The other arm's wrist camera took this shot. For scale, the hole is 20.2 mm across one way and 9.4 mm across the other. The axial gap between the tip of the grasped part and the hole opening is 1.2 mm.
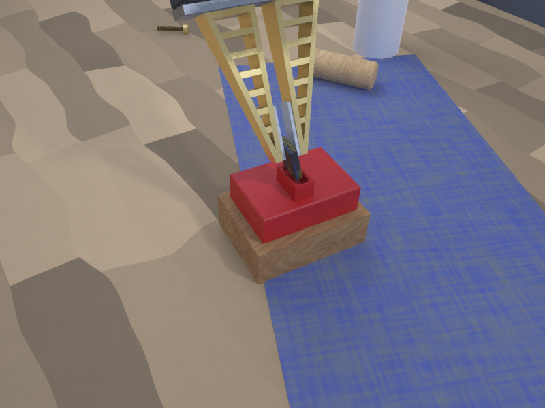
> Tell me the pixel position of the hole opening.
x=295, y=172
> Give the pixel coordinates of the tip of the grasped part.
x=293, y=171
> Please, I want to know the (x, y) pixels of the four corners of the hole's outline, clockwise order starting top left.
x=281, y=166, x=294, y=162, x=309, y=179, x=297, y=184
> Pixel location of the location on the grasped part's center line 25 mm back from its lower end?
x=287, y=145
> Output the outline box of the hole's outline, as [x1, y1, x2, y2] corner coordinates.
[281, 162, 309, 184]
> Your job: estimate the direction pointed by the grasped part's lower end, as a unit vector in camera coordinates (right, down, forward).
[0.19, 0.59, 0.79]
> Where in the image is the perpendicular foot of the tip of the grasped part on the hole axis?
x=295, y=171
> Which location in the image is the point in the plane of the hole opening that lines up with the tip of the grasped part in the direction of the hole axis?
x=293, y=172
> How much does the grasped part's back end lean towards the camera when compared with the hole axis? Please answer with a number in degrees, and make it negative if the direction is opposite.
11
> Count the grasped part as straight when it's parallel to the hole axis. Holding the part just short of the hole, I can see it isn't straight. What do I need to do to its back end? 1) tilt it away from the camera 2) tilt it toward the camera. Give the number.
1
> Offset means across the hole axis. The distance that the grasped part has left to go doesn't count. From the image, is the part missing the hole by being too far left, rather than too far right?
Yes
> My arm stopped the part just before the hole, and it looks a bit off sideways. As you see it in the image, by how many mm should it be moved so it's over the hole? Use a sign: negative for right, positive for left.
-1 mm
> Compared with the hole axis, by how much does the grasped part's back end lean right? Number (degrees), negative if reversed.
-11
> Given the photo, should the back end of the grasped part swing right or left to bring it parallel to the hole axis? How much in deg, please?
Right, 11 deg
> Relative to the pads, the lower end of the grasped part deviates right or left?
Right
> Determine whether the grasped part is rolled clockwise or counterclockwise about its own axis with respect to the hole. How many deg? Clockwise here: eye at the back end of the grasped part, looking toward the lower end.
0 deg
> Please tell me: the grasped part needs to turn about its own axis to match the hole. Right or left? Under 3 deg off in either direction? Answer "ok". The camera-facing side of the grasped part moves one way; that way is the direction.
ok
